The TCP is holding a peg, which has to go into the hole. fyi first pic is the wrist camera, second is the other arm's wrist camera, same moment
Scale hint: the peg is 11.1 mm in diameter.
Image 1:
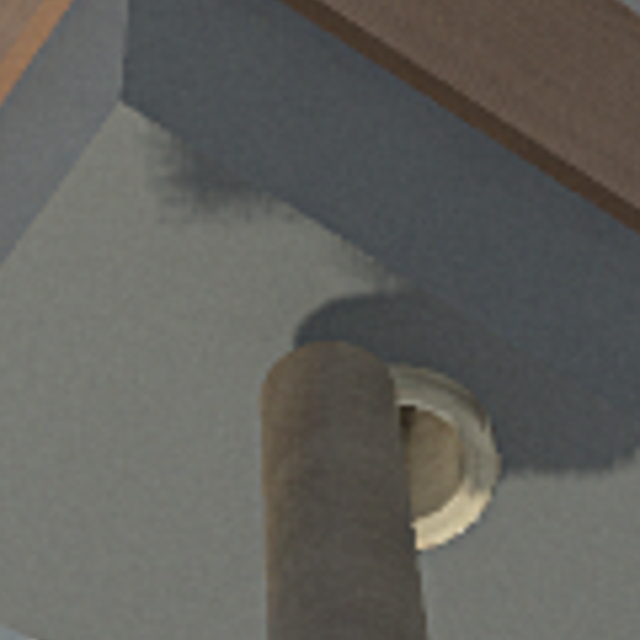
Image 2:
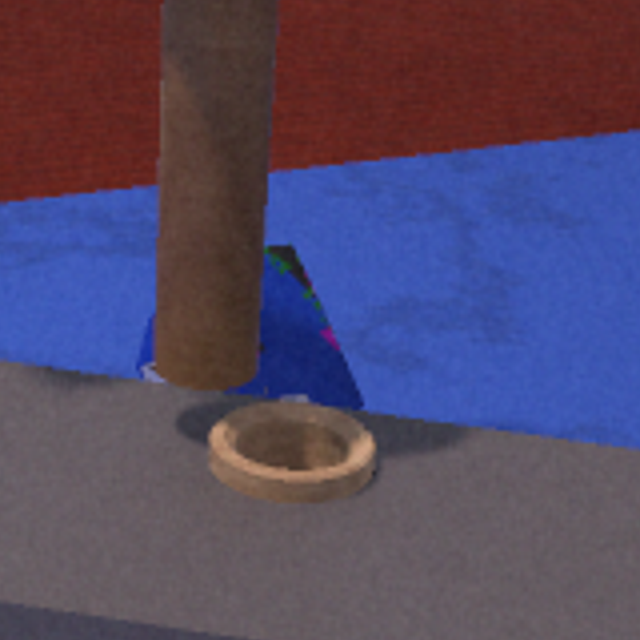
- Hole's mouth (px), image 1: (395, 473)
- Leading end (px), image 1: (328, 400)
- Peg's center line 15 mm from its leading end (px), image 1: (337, 507)
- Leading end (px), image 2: (205, 367)
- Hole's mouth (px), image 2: (293, 437)
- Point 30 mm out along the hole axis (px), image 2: (312, 159)
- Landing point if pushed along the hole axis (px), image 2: (204, 403)
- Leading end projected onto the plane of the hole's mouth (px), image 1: (326, 372)
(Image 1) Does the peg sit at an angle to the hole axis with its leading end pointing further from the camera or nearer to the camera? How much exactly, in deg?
0°
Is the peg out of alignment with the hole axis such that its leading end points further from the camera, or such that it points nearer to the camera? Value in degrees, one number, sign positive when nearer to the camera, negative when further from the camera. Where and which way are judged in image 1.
0
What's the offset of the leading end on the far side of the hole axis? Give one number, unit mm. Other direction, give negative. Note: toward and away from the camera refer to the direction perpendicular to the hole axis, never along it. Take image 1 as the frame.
-11
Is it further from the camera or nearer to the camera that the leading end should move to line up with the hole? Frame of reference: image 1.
Further
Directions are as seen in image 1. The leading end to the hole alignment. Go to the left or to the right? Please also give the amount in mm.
5 mm right
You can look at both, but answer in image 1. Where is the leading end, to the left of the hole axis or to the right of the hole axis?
Left
